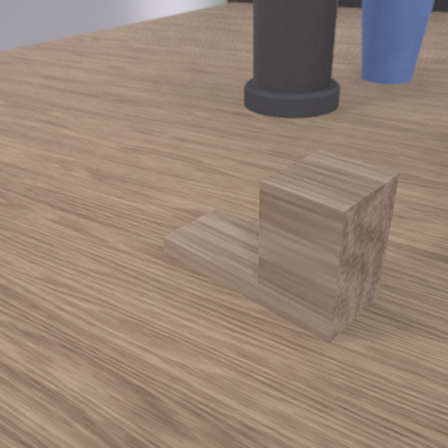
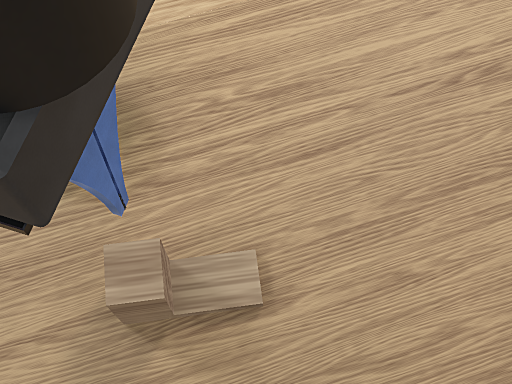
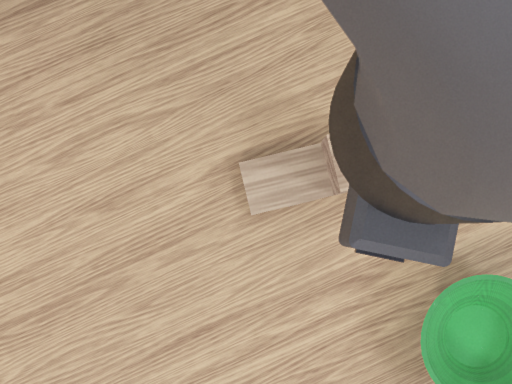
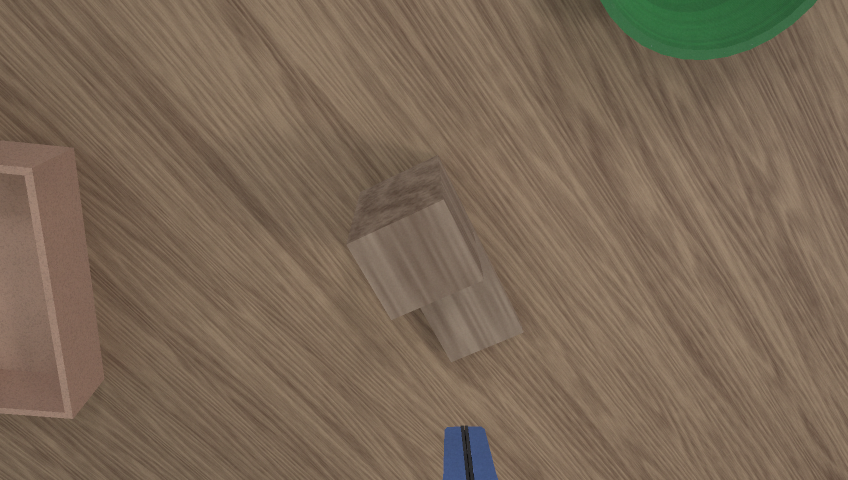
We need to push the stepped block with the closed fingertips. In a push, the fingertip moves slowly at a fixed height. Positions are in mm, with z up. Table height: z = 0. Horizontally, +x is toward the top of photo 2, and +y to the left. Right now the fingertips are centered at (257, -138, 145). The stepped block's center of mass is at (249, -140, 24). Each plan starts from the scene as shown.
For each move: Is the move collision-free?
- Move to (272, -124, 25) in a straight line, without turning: No.
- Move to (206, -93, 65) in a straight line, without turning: Yes.
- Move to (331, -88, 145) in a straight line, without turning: Yes.
